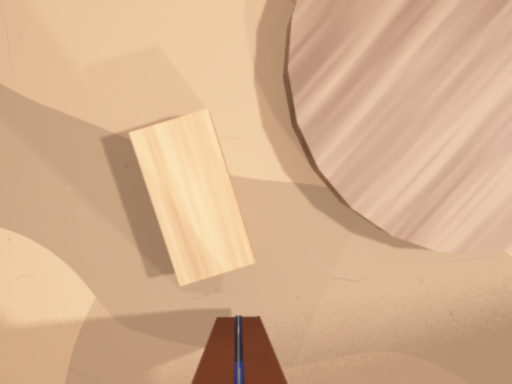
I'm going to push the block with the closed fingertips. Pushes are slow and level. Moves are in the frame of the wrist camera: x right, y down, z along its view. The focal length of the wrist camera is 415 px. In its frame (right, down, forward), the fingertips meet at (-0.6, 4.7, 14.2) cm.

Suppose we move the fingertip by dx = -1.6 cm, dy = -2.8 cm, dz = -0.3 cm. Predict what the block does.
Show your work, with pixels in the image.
The push goes from (238, 330) to (190, 249).
In the image, it goes mostly up.
The center of mass is at (196, 196).
The push's line passes left of the center of mass.
Pushing up, left of the center of mass, turns it clockwise.
Answer: It slides, and turns clockwise by about 15° (seen from above).
